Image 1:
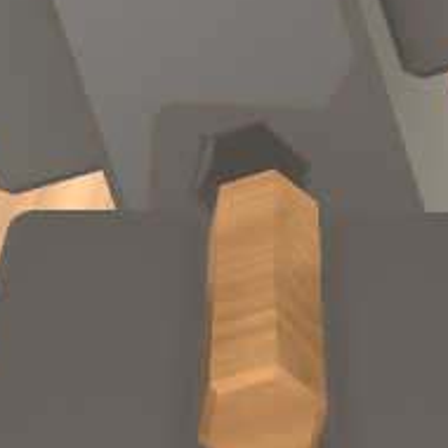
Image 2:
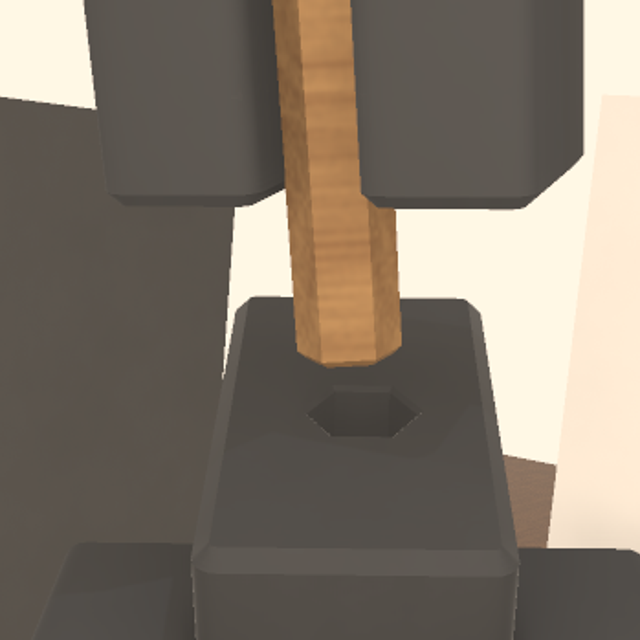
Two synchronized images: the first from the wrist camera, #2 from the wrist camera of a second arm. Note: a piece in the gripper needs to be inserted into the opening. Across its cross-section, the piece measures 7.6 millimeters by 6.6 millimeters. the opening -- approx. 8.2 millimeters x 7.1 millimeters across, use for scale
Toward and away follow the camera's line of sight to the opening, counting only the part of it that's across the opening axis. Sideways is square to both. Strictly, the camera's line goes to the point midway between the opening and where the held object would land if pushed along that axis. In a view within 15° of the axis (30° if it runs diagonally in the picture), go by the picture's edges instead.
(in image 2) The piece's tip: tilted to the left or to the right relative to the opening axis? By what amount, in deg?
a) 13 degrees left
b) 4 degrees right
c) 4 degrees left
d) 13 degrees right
b
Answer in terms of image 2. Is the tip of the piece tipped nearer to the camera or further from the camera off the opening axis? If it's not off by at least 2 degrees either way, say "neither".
Nearer
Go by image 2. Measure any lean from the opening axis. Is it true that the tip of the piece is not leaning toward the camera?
No
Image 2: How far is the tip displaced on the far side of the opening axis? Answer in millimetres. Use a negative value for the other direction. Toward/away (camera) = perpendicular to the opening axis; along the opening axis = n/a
2
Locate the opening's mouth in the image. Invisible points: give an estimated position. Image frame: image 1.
x=249, y=181
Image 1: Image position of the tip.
x=263, y=215
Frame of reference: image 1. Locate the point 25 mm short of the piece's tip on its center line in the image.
x=262, y=422
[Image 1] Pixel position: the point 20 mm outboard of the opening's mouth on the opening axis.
x=206, y=284
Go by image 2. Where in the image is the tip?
x=349, y=355
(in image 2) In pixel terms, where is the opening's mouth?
x=362, y=410
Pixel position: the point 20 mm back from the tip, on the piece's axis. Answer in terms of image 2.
x=332, y=70
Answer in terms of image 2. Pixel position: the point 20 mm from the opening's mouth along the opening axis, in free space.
x=366, y=142
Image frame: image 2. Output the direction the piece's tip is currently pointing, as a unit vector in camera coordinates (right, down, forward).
[0.06, 0.92, 0.38]
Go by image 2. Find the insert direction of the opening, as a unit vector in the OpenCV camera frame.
[0.00, 0.85, 0.53]
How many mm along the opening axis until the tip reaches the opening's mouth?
4 mm
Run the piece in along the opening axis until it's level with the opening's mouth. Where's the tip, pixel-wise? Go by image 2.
x=349, y=400
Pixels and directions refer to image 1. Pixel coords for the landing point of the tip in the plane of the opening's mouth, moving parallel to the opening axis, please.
x=269, y=198
